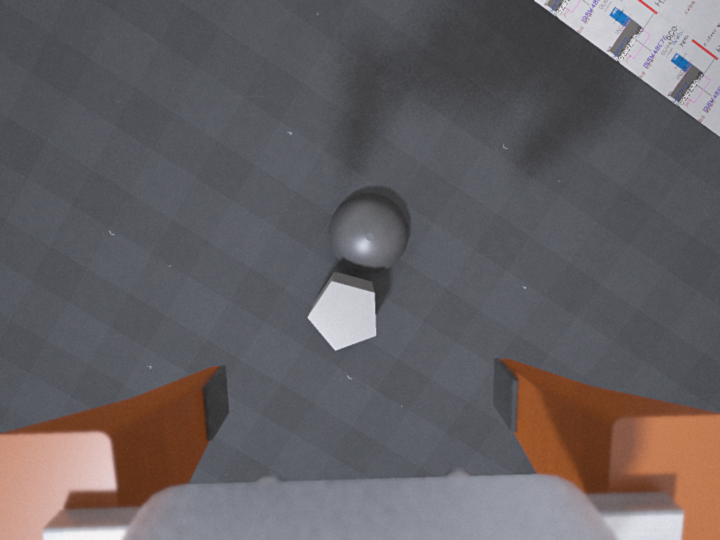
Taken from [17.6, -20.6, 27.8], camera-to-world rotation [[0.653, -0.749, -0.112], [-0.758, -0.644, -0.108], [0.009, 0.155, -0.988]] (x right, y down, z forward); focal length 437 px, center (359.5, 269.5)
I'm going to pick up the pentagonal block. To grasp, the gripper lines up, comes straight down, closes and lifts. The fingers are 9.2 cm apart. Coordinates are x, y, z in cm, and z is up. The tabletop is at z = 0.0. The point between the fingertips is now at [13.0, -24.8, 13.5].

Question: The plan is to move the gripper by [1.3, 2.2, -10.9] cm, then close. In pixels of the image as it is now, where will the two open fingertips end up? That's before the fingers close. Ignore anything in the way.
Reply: [266, 270] and [424, 266]

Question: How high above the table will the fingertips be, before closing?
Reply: 2.6 cm

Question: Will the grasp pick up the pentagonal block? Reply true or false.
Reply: false
